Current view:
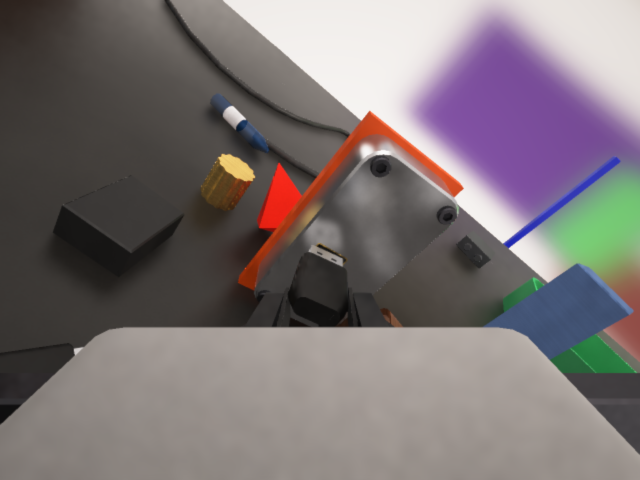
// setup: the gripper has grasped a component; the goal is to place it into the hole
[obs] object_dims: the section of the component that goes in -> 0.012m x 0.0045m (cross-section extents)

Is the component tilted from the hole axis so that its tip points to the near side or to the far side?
far side
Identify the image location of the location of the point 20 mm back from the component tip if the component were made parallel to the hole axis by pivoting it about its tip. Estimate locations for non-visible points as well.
(326, 297)
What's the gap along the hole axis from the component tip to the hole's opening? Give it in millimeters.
1.8 mm
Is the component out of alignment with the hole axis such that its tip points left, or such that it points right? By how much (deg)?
3° right
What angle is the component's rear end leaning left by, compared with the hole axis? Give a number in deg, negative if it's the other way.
+3
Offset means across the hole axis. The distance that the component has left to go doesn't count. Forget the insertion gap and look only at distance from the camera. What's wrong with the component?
Too close to the camera.
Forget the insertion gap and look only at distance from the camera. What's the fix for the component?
Move it away from the camera.
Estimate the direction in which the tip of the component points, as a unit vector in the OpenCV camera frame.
[0.05, -0.30, 0.95]
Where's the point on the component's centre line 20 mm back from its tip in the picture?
(321, 278)
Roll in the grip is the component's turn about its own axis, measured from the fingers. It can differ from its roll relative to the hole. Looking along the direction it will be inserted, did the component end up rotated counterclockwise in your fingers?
No
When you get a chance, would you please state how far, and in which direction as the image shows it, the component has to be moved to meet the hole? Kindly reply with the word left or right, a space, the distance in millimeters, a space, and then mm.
right 1.6 mm
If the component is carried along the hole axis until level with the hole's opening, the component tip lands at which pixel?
(324, 253)
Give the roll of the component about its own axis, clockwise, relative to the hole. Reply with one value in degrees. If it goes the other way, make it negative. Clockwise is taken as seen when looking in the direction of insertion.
-11
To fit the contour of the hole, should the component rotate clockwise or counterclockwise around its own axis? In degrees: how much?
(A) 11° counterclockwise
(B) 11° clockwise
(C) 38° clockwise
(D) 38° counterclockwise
B
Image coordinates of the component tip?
(324, 256)
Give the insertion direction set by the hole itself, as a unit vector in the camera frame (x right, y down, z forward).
[-0.02, -0.60, 0.80]
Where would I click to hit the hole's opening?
(329, 256)
